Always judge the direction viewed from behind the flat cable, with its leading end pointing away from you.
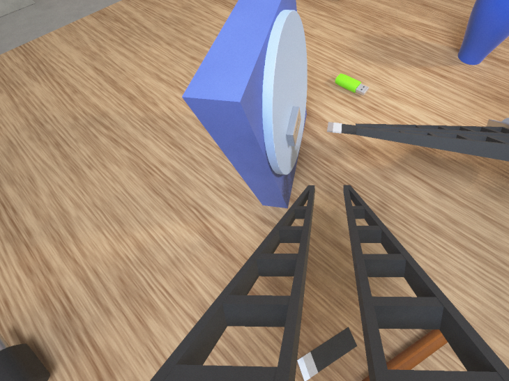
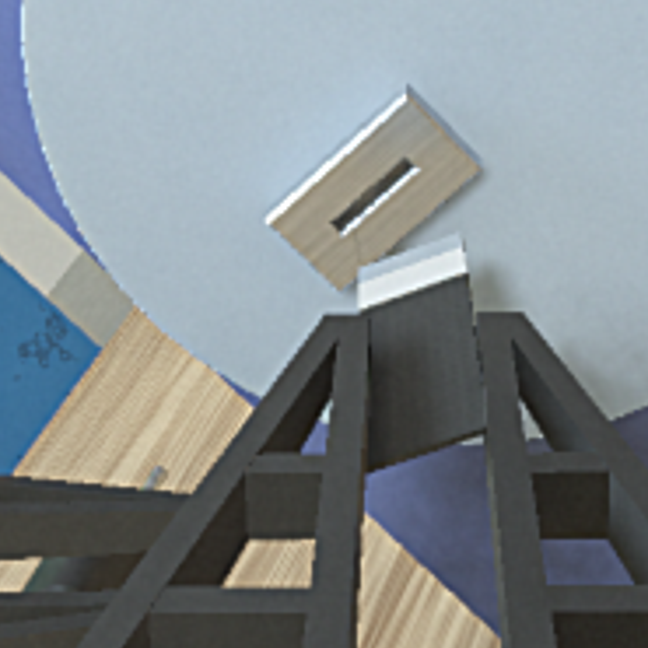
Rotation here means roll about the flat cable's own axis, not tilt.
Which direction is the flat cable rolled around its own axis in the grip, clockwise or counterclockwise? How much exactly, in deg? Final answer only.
20° counterclockwise
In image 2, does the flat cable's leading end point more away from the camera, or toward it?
away
